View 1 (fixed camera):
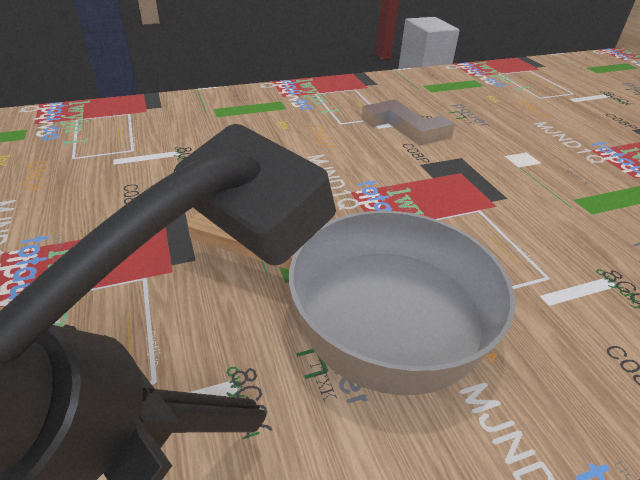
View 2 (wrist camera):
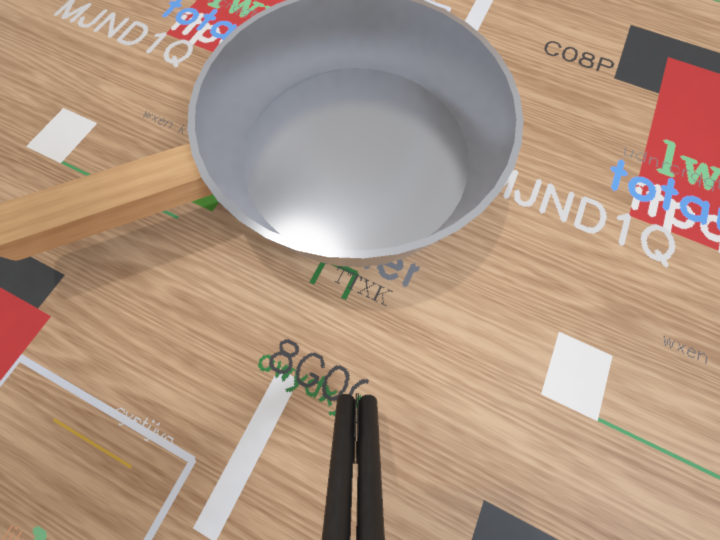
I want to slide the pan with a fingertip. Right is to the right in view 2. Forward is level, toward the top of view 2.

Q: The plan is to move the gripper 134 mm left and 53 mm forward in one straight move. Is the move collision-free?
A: Yes

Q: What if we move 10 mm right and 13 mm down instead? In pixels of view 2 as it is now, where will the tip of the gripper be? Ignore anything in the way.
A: (378, 402)

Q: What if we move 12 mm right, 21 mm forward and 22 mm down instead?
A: (380, 357)

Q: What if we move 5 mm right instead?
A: (368, 405)

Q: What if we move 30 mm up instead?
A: (356, 416)

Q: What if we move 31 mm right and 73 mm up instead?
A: (502, 448)
